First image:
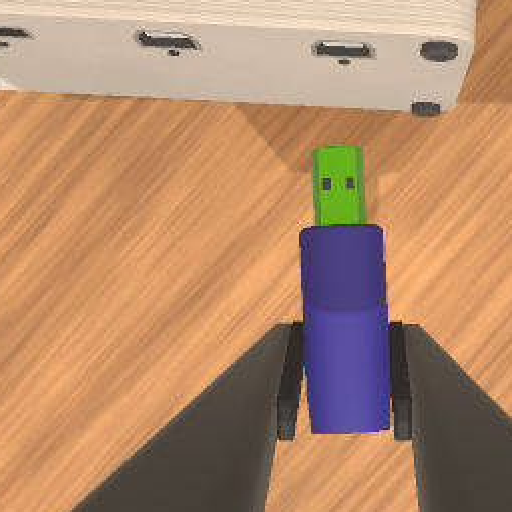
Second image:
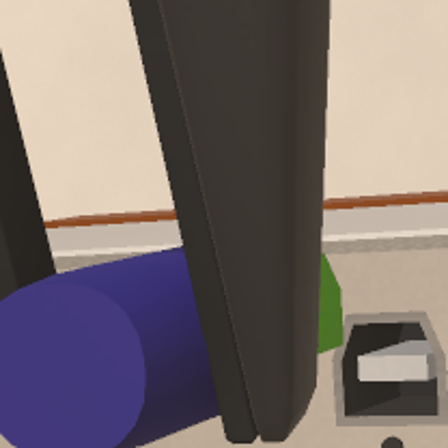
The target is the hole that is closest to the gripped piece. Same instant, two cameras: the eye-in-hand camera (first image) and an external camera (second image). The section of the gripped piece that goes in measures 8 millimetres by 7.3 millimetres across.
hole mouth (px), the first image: (343, 49)
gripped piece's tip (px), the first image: (337, 150)
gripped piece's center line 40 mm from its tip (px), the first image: (349, 411)
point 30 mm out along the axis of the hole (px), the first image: (333, 235)
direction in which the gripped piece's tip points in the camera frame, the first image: [-0.05, -1.00, 0.03]
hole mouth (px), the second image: (388, 369)
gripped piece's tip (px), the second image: (294, 300)
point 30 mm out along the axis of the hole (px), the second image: (227, 422)
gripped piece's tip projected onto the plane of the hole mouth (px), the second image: (385, 277)
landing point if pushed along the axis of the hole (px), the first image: (343, 35)
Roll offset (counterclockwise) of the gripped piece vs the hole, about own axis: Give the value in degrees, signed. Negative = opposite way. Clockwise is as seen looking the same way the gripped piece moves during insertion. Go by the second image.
0
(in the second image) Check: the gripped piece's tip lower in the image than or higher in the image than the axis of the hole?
higher
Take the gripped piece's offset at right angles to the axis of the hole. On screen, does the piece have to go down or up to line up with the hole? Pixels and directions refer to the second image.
Down
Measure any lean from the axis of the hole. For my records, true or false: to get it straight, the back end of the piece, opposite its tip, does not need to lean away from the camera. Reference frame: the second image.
False
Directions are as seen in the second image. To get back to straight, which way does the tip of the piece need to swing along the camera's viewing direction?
Toward the camera
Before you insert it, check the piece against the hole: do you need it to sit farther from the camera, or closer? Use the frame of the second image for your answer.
Farther
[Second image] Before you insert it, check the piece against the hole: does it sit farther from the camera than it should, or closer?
Closer
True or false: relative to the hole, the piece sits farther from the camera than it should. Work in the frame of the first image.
False
